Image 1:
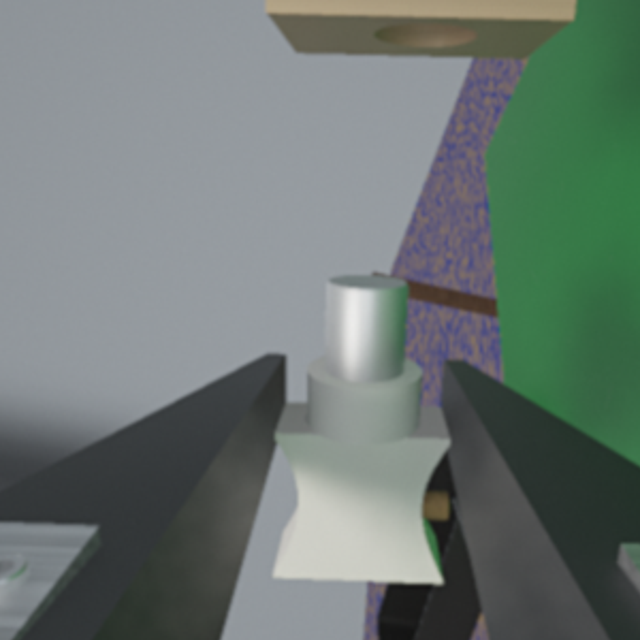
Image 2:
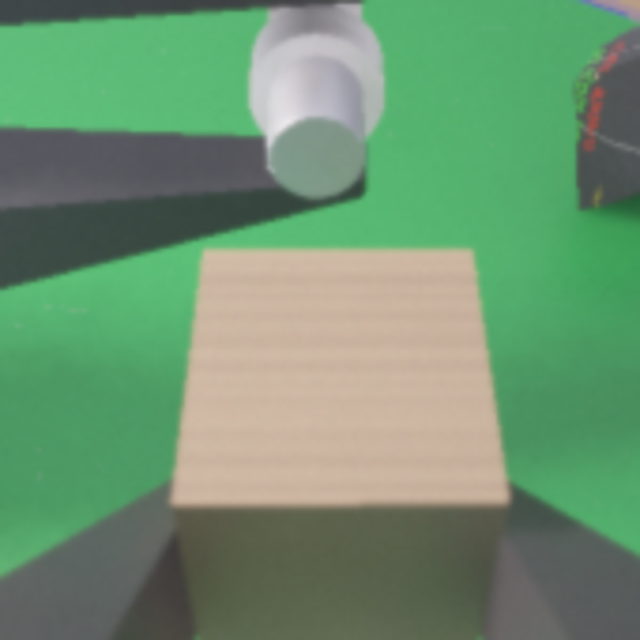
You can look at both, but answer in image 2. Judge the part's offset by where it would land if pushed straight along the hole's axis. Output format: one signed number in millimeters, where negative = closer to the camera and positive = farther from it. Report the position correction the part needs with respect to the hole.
10.2
